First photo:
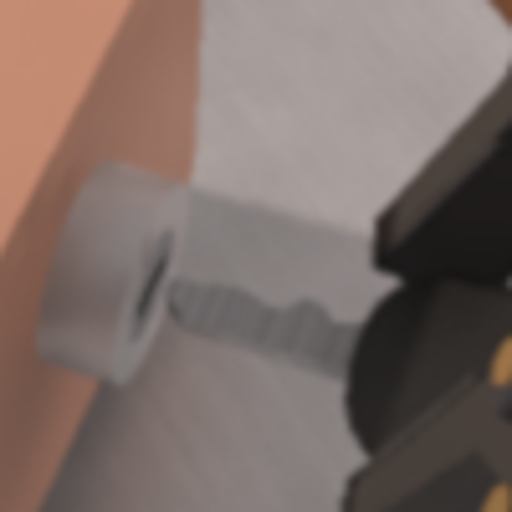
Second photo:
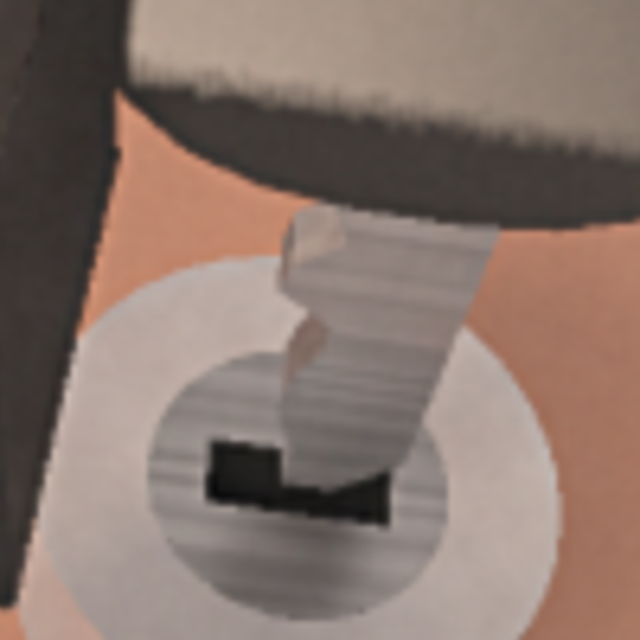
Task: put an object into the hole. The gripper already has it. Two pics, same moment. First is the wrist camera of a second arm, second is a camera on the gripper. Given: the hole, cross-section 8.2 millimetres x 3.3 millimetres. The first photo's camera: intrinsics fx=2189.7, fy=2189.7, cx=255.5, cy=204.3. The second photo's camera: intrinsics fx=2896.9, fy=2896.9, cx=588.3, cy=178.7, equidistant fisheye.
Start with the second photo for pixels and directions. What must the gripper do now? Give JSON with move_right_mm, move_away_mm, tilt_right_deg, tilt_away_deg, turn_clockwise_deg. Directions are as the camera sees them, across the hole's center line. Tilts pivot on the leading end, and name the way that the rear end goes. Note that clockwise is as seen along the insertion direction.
{"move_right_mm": 0.0, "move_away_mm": 0.0, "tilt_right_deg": 0, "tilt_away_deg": 0, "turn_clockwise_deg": 0}
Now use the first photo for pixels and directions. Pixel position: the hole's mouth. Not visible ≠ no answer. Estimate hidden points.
[151, 284]
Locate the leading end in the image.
[168, 290]
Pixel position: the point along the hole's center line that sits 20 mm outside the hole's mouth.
[323, 340]
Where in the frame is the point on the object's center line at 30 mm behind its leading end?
[429, 372]
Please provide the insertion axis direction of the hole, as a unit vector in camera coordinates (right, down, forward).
[-0.94, -0.30, 0.16]
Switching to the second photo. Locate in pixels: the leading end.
[307, 460]
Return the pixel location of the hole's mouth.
[299, 483]
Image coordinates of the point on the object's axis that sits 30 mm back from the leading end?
[457, 41]
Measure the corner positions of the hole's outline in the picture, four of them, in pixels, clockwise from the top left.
[209, 437], [392, 463], [389, 528], [203, 503]
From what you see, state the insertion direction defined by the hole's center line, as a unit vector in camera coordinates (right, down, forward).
[-0.26, 0.56, 0.78]
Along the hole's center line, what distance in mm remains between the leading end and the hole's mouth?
2.0 mm
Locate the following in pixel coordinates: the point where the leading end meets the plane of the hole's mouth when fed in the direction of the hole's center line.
[299, 483]
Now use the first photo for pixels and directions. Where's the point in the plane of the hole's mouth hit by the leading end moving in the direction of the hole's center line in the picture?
[151, 284]
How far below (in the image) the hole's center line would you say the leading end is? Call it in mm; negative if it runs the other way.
0.0
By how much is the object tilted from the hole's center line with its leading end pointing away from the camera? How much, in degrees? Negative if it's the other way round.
-0.1
